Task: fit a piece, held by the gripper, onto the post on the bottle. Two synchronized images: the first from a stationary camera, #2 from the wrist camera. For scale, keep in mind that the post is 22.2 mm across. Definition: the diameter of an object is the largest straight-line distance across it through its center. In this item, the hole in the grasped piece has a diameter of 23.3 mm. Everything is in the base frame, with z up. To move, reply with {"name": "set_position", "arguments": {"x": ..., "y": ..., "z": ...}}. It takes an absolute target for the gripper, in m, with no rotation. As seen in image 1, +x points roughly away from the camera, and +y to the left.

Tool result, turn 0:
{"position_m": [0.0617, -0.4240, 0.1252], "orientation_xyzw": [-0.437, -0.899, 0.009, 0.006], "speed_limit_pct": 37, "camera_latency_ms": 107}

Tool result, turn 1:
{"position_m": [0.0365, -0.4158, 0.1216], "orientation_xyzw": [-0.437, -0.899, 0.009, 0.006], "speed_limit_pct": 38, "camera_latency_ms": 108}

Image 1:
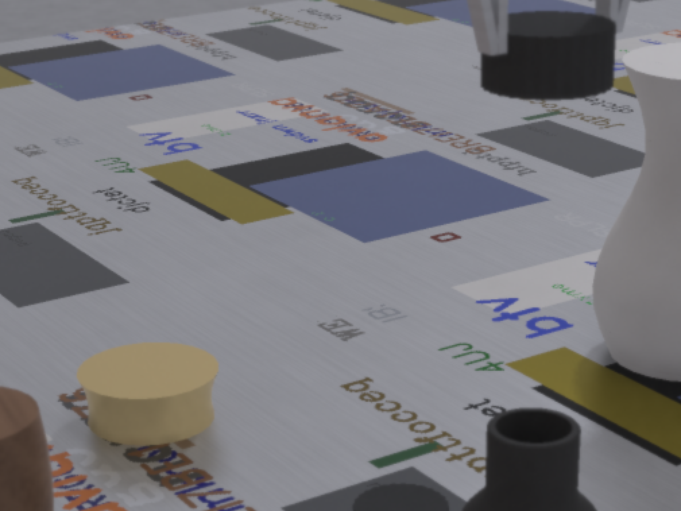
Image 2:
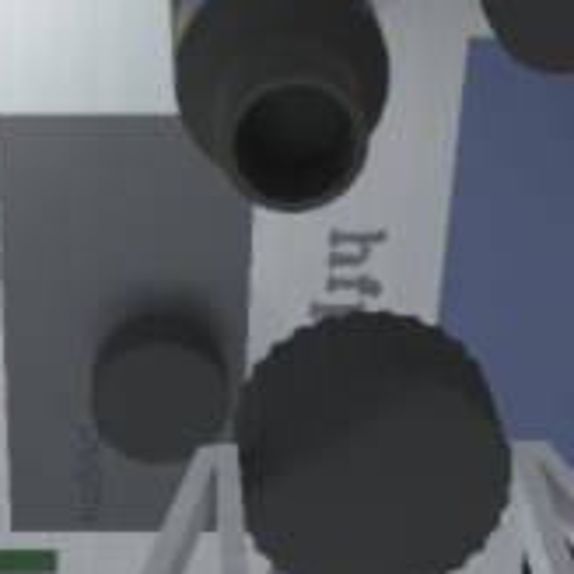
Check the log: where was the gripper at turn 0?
[0.0617, -0.4240, 0.1252]

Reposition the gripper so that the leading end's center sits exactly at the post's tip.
{"name": "set_position", "arguments": {"x": 0.0380, "y": -0.4158, "z": 0.0399}}
